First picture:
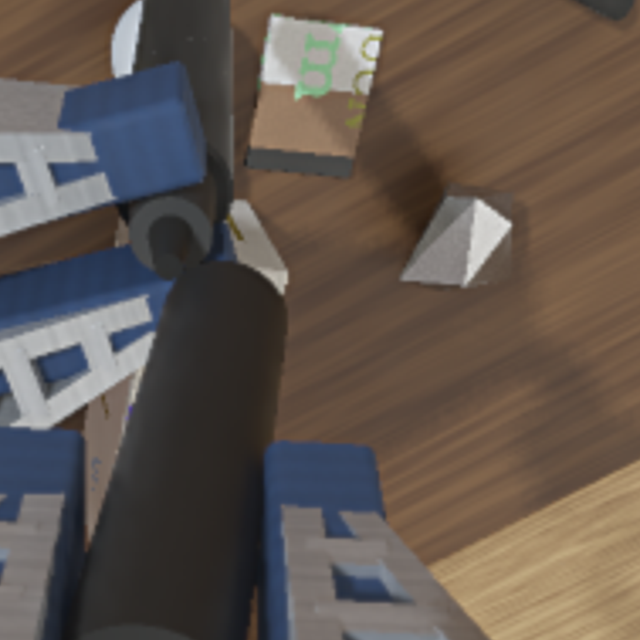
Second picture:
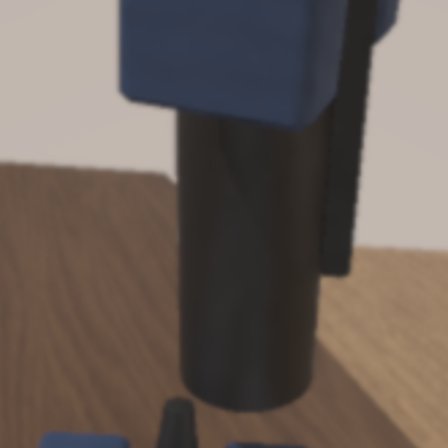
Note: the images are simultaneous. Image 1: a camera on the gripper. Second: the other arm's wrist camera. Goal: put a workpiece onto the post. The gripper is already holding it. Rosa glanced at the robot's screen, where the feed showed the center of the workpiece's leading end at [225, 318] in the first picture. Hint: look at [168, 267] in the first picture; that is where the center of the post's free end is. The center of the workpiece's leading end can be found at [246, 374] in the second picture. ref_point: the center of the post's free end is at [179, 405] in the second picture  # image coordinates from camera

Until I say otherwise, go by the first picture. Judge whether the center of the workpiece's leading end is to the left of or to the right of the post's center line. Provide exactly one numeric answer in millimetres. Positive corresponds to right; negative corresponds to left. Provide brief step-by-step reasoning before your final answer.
Leading end at [225, 318], post at [168, 267]
Gap along the axis ≈ 1.2 mm
Pushed straight on, it lands at [225, 312]
Its miss has a component of 58.5 px right
Scale that way ≈ 10.32 px/mm
Offset = 58.5 / 10.32 = 5.7 mm
Final answer: 5.7
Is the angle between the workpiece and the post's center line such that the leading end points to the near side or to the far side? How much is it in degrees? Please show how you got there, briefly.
If it were straight, the workpiece would be seen about 28° from end-on
It's seen about 26° from end-on
Its rear end leans 28 - 26 = 2° to the near side, so its leading end points to the far side
Final answer: far side, 2°
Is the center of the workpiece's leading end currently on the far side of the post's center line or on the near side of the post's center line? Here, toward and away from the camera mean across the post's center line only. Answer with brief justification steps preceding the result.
The first picture: leading end at [225, 318], post at [168, 267]
The second picture: leading end at [246, 374], post at [179, 405]
Let g be the gap along the axis, d the offset away from the first picture's camera, and s the offset to the right in the first picture
s ≈ 5.7 mm
In the first picture it looks 4.4 mm out along the axis: 0.44 g + 0.9 d - 0.04 s = 4.4
In the second picture it looks 3.2 mm out along the axis: 0.85 g - 0.15 d + 0.51 s = 3.2
Solving: g = 1.2 mm, d = 4.6 mm
Final answer: far side
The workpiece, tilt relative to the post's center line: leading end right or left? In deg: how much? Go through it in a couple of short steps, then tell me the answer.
Leading end at [225, 318]
30 mm back along its center line: [189, 485]
If it were straight, that would be at [226, 497]
The difference has a component of 37.7 px left
At about 12.62 px/mm, that's 37.7 / 12.62 = 3.0 mm
Its rear end leans asin(3.0 / 30) = 6° that way, so its leading end points right
Final answer: right, 6°
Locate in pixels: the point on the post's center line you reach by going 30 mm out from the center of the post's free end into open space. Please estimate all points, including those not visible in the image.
[156, 439]
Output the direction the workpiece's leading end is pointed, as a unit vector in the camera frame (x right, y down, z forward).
[0.09, -0.57, 0.81]
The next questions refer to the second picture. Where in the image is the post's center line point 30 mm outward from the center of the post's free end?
[198, 55]
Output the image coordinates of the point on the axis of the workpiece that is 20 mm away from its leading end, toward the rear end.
[252, 169]
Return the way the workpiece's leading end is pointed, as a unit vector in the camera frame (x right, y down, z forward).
[-0.02, 0.75, 0.66]
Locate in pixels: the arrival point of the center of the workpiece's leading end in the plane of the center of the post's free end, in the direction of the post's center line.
[245, 385]
